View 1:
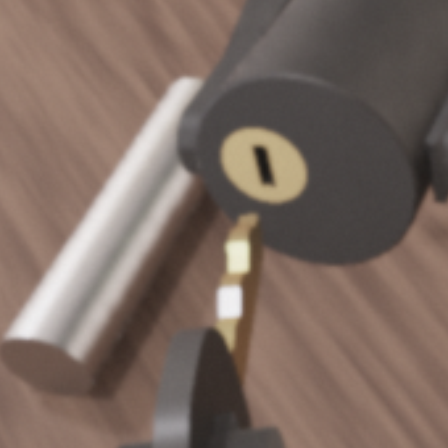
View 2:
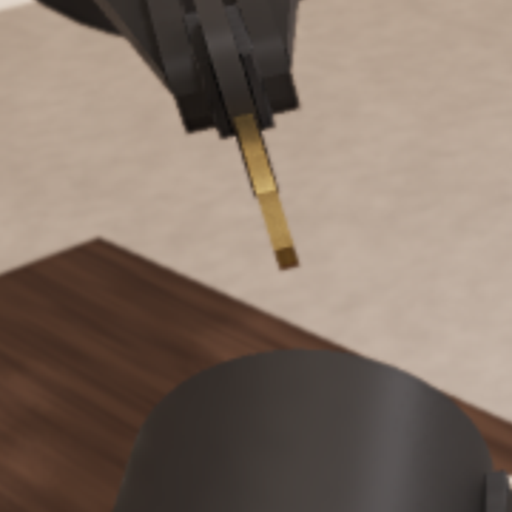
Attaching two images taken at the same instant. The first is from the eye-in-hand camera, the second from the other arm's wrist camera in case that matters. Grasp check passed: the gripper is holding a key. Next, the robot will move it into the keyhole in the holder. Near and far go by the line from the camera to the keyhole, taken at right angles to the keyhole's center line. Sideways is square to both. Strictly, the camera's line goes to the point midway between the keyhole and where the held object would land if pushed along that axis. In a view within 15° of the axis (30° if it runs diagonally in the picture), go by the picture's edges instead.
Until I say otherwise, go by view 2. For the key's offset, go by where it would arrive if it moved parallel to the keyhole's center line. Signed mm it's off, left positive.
13 mm
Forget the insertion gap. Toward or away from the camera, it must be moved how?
Away from the camera
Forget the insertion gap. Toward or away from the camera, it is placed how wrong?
Too much toward the camera
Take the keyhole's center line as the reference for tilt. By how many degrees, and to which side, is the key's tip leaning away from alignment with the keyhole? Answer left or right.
15 degrees, right
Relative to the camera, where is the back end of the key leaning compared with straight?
Away from the camera
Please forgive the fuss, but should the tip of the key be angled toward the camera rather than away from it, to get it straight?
No
